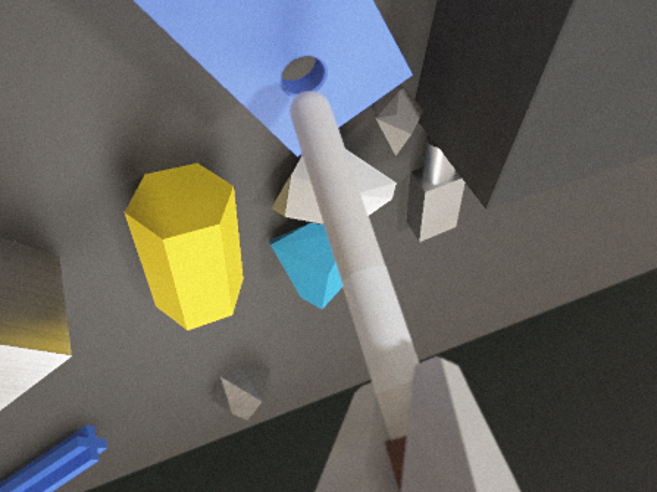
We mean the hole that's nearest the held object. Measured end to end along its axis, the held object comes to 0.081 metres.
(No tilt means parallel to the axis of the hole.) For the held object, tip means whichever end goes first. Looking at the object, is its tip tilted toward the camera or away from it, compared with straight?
toward
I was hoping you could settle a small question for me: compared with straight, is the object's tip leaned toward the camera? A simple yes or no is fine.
Yes
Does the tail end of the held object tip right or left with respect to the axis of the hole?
left
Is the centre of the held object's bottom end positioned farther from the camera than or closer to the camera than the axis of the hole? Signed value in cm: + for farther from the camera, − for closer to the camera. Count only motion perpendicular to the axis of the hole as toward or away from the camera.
-0.2
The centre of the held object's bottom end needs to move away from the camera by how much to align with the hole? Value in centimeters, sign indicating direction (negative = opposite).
+0.2
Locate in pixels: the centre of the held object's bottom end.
(305, 94)
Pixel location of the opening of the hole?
(304, 76)
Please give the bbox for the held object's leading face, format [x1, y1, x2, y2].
[296, 89, 314, 100]
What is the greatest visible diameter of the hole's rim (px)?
46
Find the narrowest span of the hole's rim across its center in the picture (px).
36
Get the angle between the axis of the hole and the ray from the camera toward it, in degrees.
40.7
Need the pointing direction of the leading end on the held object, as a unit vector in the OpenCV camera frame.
[-0.33, -0.88, 0.35]
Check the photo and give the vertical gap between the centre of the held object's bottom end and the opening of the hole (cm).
0.8
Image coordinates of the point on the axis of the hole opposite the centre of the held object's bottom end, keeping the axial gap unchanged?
(316, 97)
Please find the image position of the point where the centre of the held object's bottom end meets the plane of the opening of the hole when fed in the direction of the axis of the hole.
(292, 74)
